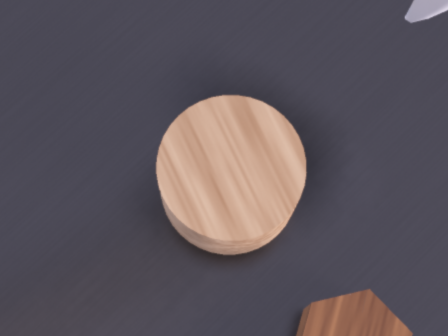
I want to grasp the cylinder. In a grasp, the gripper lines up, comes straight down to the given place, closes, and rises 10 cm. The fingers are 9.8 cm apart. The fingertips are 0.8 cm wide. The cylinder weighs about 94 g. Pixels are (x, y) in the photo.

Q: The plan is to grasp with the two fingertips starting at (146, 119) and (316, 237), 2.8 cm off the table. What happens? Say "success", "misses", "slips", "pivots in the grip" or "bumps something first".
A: success
